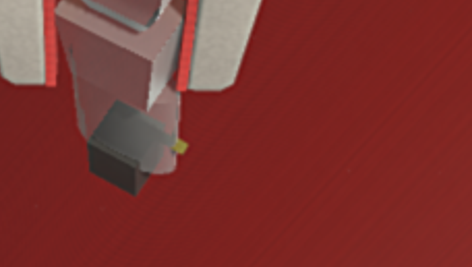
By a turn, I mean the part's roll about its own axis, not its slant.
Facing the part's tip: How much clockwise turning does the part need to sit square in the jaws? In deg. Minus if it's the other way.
29
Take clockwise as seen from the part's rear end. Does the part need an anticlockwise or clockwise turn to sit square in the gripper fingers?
anticlockwise
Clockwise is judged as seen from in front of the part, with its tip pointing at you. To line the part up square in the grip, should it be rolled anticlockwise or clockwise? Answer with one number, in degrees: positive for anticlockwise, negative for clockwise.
-29
